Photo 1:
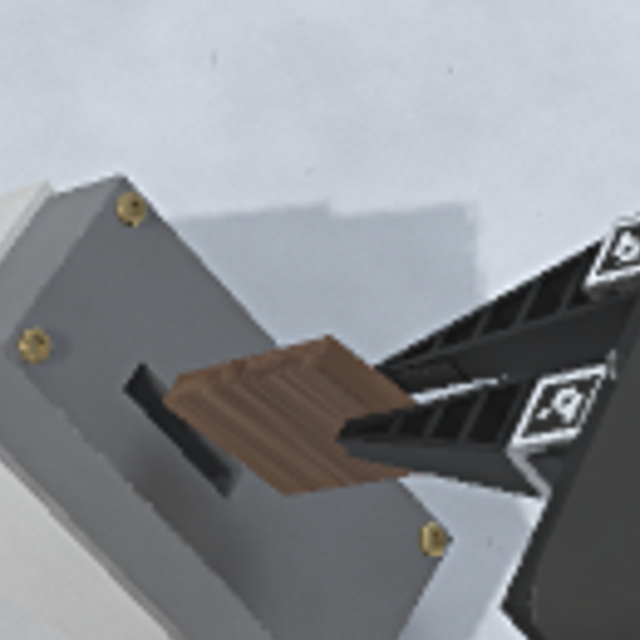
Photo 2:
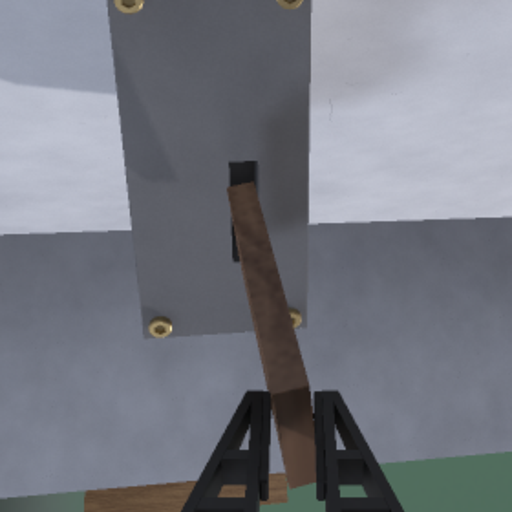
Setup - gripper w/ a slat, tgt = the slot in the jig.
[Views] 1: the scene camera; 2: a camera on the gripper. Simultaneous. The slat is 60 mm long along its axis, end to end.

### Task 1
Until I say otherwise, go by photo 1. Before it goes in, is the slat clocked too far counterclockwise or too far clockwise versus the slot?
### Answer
counterclockwise

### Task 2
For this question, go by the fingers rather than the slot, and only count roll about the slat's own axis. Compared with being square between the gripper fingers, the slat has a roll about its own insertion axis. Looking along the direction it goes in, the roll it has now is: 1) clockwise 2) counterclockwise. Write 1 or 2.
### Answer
2

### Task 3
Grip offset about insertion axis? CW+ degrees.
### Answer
-5°

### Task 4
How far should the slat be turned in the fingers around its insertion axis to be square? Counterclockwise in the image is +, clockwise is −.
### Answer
-5°

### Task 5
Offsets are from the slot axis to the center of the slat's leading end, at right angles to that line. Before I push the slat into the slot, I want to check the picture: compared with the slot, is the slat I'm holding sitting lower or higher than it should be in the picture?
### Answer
lower

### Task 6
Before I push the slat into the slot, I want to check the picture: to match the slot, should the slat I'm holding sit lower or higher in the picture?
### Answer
higher

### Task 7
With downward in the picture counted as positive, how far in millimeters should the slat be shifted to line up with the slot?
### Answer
-3 mm

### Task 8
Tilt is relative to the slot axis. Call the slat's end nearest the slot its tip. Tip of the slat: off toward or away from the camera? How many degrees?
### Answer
Away, 10°

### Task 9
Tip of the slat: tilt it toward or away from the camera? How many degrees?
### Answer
Toward, 10°

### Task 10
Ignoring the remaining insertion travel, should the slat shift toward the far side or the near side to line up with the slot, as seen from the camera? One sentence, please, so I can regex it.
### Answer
It should shift toward the near side.

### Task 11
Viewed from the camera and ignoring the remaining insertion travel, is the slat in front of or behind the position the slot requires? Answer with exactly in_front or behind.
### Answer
behind
